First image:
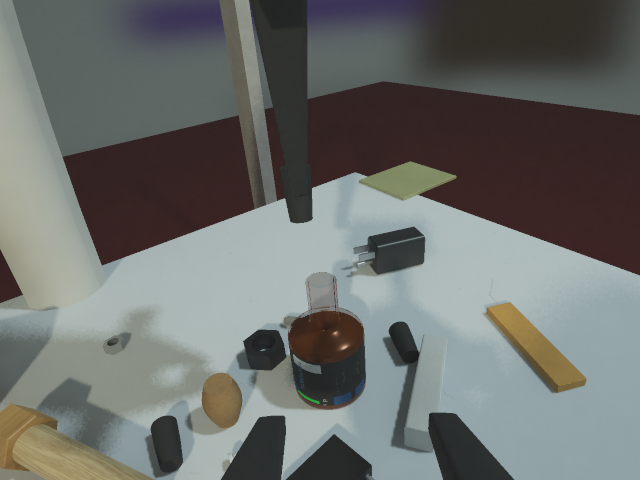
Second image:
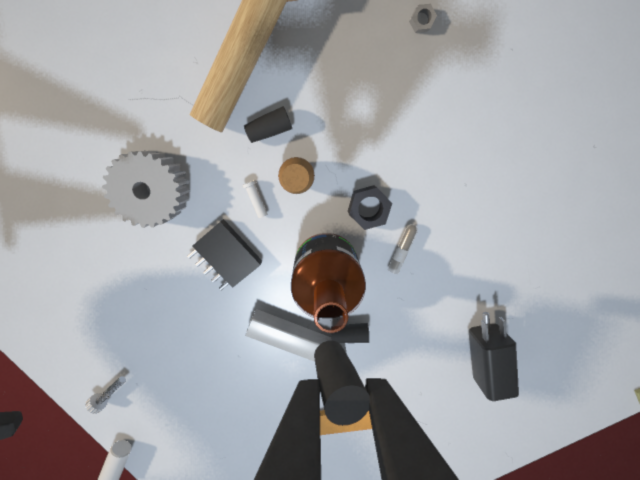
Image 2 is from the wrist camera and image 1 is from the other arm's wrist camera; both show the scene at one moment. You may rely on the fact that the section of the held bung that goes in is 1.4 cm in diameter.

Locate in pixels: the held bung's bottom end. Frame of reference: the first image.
x=301, y=219
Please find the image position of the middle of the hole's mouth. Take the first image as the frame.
x=320, y=280
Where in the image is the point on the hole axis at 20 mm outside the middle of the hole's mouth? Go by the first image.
x=317, y=250
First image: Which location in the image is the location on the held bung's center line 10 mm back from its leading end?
x=299, y=200
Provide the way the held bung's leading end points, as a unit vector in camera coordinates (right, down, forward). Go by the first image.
[0.09, 0.94, 0.33]
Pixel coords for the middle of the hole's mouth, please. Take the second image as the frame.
x=331, y=317
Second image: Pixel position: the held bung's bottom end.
x=328, y=353
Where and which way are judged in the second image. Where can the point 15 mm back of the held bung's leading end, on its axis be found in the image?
x=338, y=379
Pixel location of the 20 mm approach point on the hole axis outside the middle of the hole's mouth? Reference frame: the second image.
x=333, y=339
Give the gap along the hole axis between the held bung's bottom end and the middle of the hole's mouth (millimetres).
41
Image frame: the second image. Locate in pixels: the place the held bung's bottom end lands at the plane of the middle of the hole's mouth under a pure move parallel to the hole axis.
x=325, y=305
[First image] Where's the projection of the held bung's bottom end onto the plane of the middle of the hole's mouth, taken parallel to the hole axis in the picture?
x=308, y=284
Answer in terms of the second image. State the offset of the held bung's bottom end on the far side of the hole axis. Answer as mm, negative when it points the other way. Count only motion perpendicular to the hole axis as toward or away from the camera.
-7
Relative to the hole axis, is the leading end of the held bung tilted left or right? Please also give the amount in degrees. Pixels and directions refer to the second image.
9.9° left
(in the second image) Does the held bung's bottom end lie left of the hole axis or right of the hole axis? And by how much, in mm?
2 mm left
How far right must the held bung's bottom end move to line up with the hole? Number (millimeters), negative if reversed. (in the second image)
2
